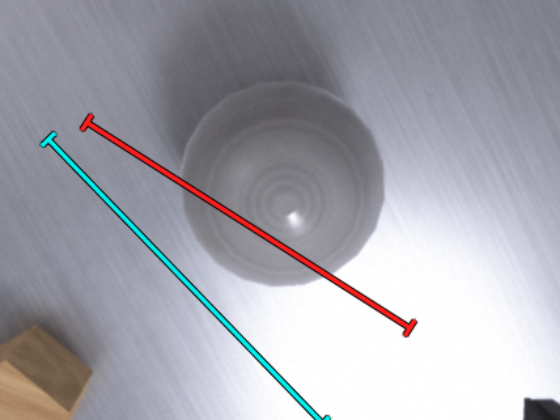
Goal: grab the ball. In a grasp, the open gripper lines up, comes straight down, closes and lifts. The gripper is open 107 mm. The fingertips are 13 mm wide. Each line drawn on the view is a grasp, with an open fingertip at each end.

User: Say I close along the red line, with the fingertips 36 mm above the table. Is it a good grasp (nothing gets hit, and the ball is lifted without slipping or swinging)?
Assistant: Yes.
